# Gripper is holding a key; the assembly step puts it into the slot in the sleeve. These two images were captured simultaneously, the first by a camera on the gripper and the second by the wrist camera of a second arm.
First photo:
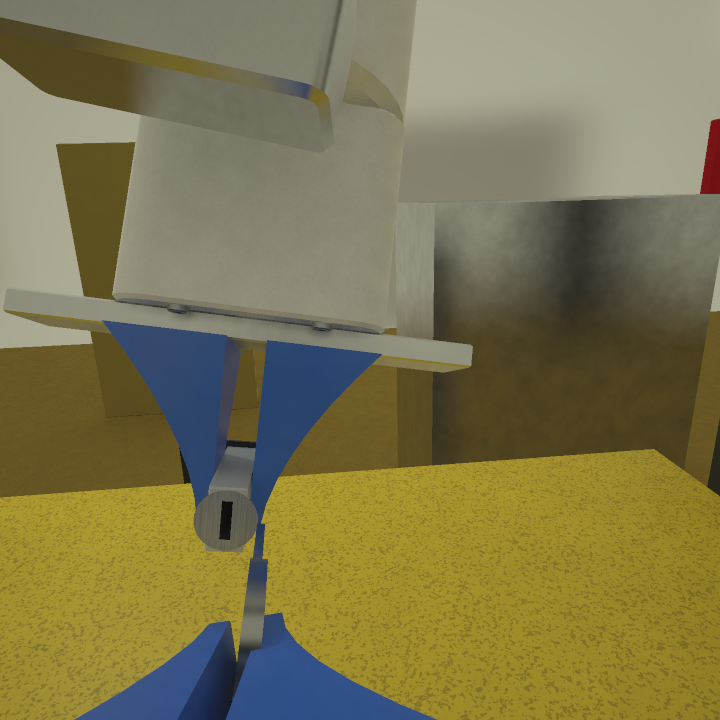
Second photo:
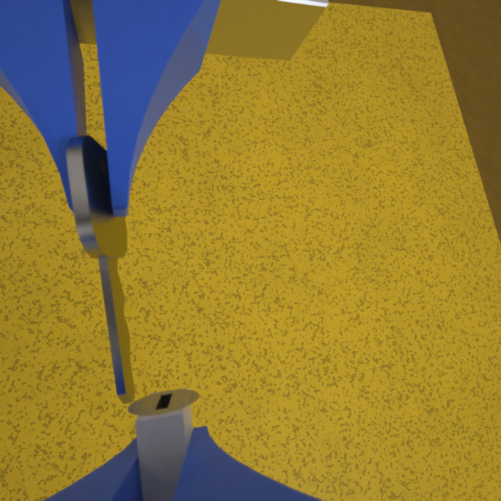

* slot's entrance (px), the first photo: (226, 520)
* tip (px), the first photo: (259, 536)
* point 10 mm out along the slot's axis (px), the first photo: (219, 540)
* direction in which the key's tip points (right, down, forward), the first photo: [-0.15, -0.09, 0.98]
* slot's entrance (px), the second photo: (164, 401)
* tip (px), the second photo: (129, 401)
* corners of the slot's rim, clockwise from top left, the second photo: (161, 395), (172, 393), (167, 408), (154, 410)
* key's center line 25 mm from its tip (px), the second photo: (113, 286)
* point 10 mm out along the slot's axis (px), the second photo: (159, 353)
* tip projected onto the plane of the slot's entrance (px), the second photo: (129, 402)
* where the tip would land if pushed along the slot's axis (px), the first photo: (259, 535)
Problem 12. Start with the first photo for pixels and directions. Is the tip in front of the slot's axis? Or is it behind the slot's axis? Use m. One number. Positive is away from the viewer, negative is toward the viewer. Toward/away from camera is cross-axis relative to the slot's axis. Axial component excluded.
0.002
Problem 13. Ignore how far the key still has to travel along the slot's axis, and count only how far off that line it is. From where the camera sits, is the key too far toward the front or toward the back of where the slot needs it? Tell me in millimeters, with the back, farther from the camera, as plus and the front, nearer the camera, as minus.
+2 mm
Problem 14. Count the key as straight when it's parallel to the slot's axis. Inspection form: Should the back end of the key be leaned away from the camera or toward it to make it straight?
The back end should be leaned 2° away from the camera.
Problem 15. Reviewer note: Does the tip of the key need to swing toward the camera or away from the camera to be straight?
The tip needs to swing 2° toward the camera.
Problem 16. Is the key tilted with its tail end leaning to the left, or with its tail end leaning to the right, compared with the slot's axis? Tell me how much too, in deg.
right, 1°
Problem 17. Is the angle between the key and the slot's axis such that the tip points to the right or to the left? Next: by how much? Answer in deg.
left, 1°
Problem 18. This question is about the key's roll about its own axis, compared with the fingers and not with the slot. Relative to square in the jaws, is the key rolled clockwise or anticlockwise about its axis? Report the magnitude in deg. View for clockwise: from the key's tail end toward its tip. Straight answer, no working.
clockwise, 14°
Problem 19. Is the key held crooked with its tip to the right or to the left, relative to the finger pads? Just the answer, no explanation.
left
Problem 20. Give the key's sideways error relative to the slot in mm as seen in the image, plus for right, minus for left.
+8 mm
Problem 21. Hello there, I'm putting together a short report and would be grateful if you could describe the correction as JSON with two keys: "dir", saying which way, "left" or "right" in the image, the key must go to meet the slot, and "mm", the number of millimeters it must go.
{"dir": "left", "mm": 8}
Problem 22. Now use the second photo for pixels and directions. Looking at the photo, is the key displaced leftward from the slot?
Yes
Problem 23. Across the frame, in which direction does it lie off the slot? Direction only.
left
